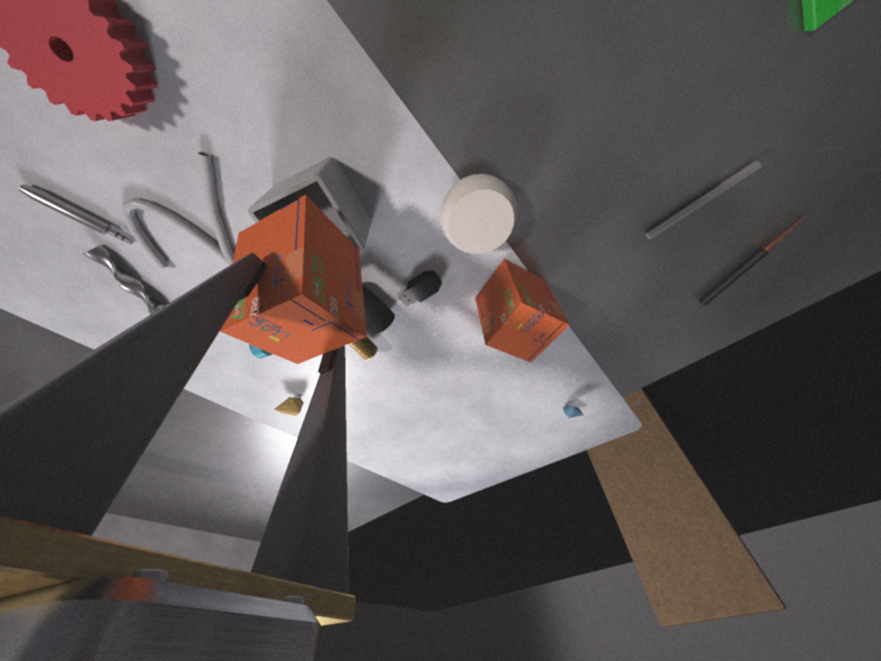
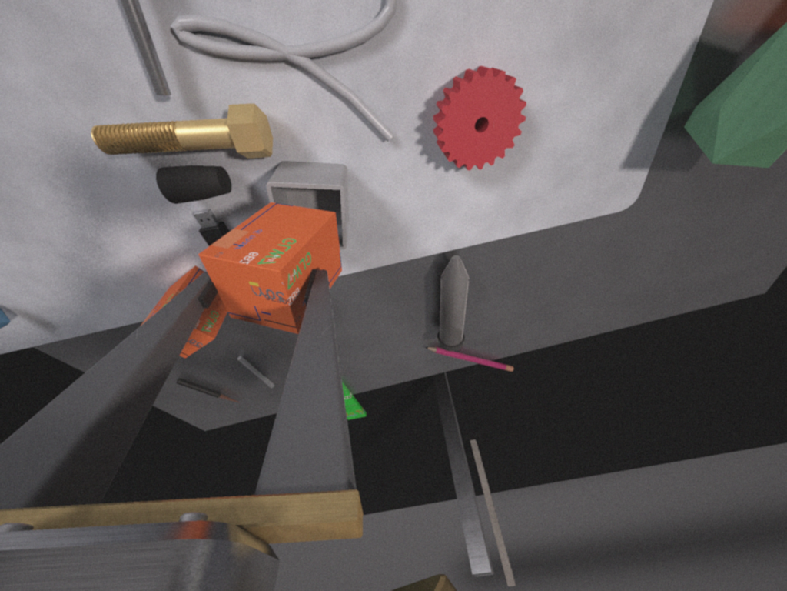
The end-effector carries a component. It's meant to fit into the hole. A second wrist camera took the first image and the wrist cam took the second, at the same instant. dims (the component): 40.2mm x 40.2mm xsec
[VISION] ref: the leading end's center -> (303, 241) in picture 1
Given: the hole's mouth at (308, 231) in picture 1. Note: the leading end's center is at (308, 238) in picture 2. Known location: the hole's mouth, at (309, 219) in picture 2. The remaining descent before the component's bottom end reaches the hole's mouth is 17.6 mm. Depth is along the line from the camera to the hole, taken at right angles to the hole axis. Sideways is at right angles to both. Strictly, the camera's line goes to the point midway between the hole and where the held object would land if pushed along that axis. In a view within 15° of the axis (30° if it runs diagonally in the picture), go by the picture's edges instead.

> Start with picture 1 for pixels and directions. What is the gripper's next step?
Swing the component's back end 18 degrees to the left and 9 degrees nearer to the camera, pivoting on its leading end. Turn it 3 degrees clockwise, as seen from its back end. Shift the component 3 mm further from the camera. Then guide it straight in.
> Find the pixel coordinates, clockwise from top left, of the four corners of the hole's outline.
(252, 212), (316, 180), (360, 249), (301, 273)
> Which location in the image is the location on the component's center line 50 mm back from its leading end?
(299, 322)
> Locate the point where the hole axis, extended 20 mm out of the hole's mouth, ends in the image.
(298, 248)
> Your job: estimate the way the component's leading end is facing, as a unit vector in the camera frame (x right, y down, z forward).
[-0.18, -0.85, 0.50]
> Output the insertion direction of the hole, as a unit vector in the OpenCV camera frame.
[-0.05, -0.66, 0.75]
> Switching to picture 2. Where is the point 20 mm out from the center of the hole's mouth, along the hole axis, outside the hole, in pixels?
(305, 235)
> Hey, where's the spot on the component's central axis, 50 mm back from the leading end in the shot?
(259, 289)
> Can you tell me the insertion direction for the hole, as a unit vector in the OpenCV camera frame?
[-0.08, -0.68, 0.73]
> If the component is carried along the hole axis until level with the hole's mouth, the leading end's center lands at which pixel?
(312, 223)
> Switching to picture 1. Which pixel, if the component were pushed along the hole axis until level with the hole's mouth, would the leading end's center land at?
(311, 227)
